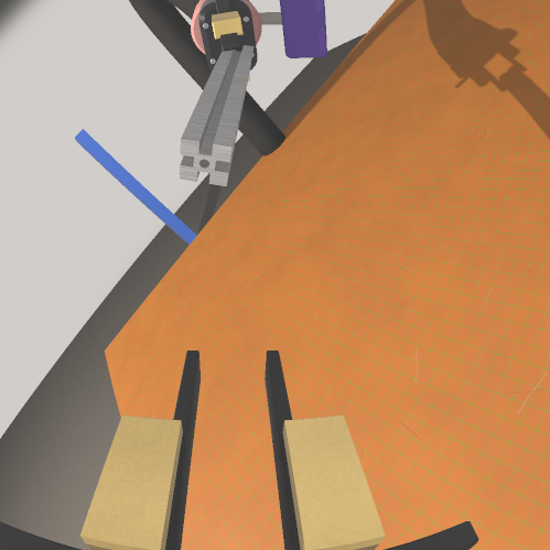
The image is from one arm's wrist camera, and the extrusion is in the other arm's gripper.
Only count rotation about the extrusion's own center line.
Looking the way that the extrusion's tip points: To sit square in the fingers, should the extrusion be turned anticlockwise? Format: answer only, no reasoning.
No
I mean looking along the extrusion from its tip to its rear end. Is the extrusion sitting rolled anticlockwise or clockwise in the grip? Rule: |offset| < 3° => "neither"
Clockwise
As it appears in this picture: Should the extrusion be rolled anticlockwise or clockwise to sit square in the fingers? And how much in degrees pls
16° anticlockwise
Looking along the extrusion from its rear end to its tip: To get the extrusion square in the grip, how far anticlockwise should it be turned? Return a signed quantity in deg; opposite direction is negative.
-16
